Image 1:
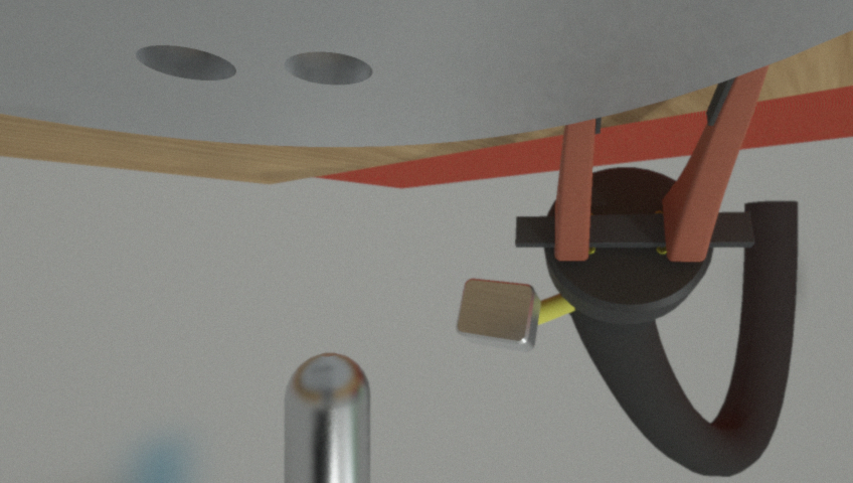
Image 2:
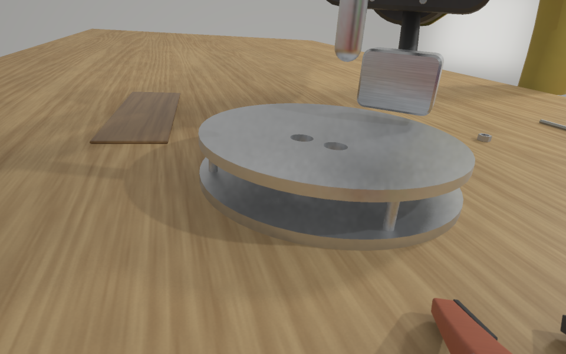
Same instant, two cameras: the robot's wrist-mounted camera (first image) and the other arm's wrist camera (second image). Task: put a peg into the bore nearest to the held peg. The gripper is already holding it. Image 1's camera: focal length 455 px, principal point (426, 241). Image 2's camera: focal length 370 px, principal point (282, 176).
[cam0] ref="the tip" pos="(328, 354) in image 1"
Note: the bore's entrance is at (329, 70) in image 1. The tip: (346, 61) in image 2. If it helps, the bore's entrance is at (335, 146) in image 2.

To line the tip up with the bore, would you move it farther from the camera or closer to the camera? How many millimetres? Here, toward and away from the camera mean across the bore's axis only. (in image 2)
0.1 mm farther
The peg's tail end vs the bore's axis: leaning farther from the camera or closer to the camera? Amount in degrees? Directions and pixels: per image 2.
0°
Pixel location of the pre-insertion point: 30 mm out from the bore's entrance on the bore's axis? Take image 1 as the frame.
(329, 271)
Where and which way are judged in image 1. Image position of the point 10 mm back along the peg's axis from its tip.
(328, 421)
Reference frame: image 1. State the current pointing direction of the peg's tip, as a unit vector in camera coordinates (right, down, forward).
[0.00, -1.00, 0.00]
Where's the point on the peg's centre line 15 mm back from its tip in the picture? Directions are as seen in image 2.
(350, 27)
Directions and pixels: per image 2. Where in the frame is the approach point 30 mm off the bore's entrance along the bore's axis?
(343, 87)
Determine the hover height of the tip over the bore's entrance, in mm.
42.4
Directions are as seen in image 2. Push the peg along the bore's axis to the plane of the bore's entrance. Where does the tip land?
(335, 146)
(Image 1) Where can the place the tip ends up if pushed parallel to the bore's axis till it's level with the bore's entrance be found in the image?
(328, 70)
